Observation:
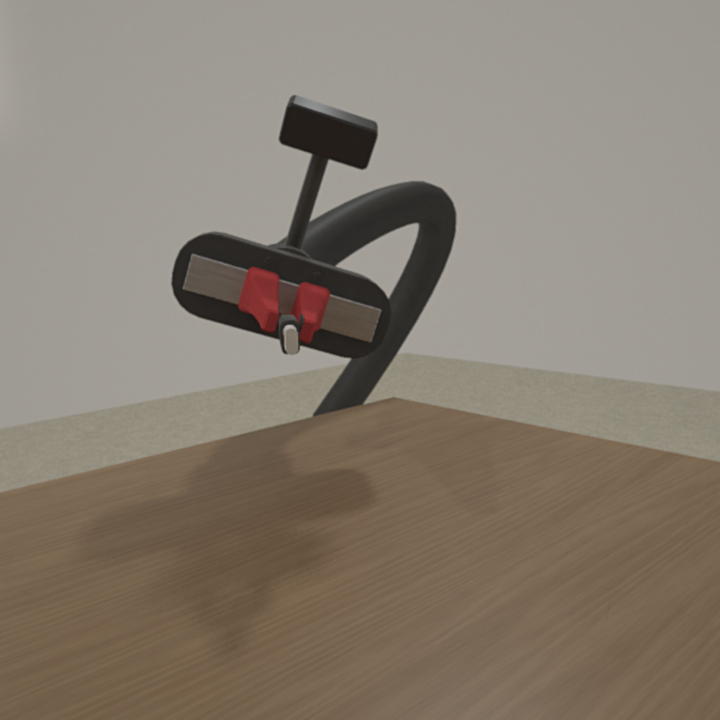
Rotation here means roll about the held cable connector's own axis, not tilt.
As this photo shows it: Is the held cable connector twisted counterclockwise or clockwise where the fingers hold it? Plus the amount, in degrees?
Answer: counterclockwise, 19°
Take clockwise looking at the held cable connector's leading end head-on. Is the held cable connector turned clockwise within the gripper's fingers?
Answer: no
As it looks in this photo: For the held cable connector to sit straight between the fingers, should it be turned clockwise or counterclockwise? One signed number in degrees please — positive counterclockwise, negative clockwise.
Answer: -19
